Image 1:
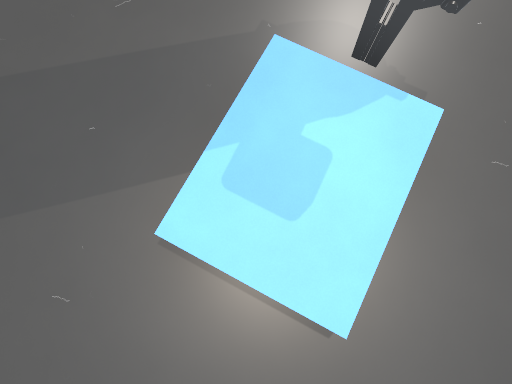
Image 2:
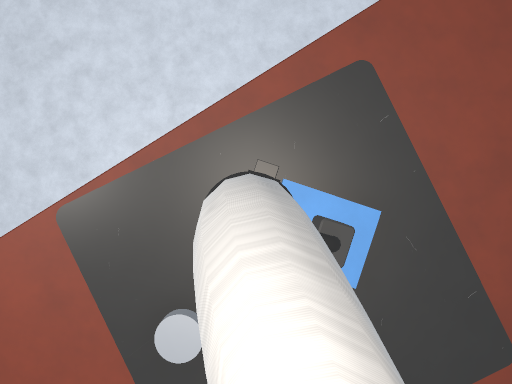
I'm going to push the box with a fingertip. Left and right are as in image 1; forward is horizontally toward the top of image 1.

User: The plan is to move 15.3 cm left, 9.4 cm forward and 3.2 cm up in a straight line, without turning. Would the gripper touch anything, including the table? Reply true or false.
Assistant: false
